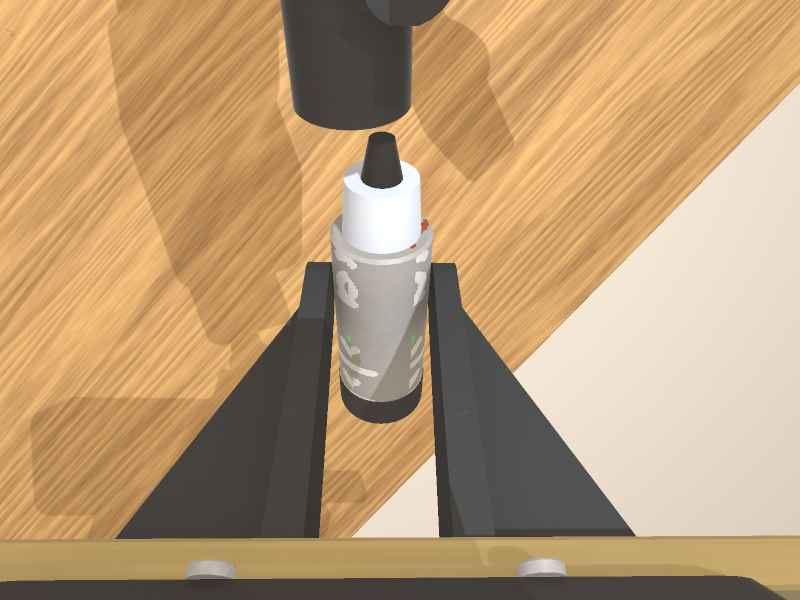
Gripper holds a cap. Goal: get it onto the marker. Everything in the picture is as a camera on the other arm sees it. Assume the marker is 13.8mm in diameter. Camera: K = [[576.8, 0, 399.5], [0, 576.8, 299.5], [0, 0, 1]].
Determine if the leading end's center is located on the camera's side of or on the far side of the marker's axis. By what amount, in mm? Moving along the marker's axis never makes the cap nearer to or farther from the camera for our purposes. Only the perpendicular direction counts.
camera's side, 3 mm
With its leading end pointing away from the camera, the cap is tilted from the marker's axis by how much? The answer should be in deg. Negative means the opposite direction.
-1
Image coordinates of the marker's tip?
(381, 137)
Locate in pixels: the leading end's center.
(352, 104)
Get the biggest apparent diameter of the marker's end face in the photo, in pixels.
27 px
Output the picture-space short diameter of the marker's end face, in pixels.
13 px
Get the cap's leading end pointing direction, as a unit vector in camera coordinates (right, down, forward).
[-0.01, 0.74, 0.68]
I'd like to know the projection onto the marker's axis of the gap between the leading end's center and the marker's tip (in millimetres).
7 mm
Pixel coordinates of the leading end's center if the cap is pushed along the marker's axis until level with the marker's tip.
(354, 147)
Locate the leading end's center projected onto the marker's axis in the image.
(382, 95)
